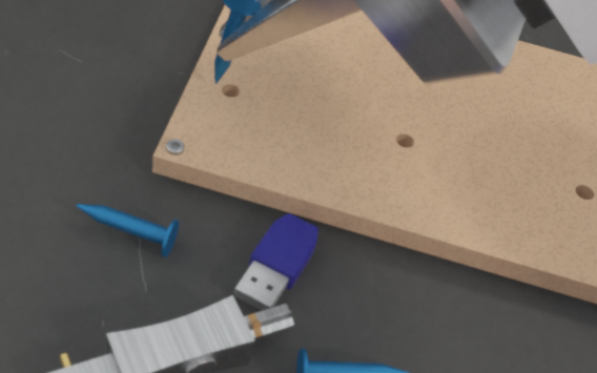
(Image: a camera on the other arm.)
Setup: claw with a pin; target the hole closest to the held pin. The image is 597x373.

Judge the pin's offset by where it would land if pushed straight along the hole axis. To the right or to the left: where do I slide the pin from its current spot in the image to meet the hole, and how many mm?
To the right, 5.3 mm
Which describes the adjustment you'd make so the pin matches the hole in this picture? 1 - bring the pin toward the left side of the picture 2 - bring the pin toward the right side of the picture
2
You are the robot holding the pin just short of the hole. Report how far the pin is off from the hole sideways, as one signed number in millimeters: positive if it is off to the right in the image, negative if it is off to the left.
-5.3 mm
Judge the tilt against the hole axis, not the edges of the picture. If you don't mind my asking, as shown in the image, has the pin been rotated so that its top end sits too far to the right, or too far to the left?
Its top end sits 9° too far to the right.
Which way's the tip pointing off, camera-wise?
Toward the camera.
